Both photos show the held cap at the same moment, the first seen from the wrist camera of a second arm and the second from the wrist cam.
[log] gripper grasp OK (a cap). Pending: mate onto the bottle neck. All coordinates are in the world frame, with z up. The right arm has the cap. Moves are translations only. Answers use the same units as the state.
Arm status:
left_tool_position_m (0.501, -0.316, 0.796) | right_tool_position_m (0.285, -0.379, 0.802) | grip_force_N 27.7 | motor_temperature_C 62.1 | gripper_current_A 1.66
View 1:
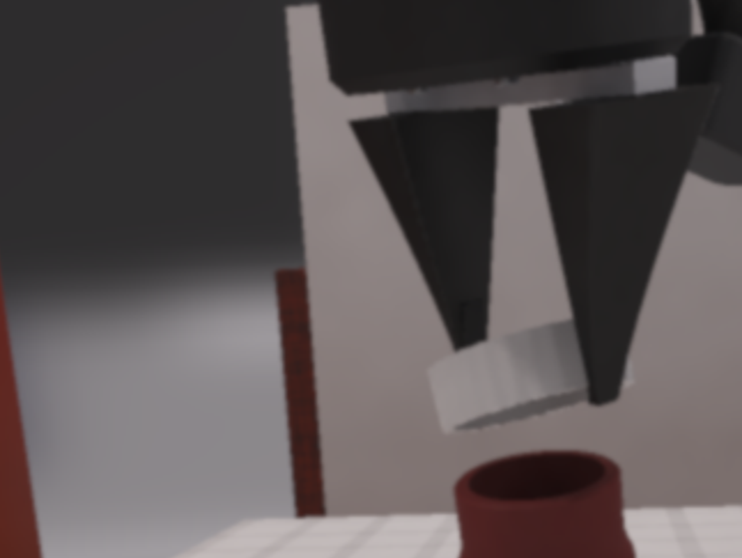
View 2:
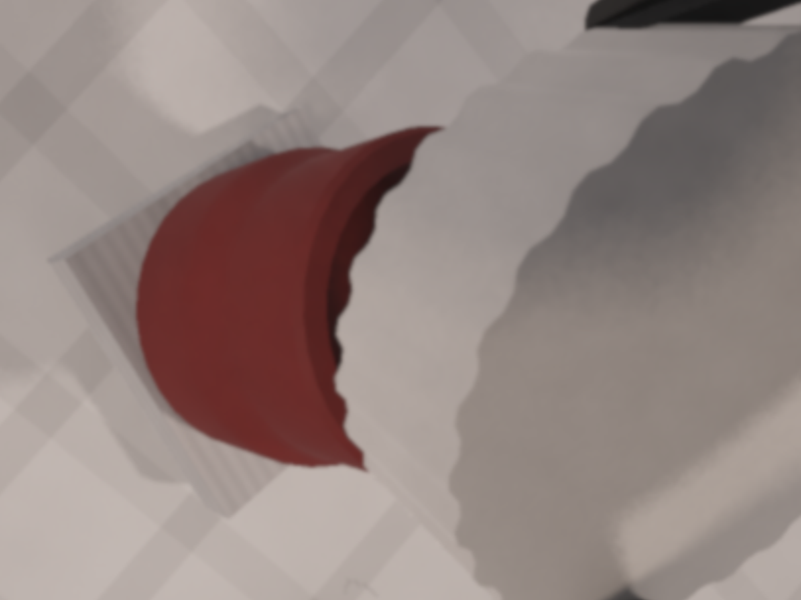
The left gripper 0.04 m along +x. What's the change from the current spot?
(0.040, 0.000, 0.000)
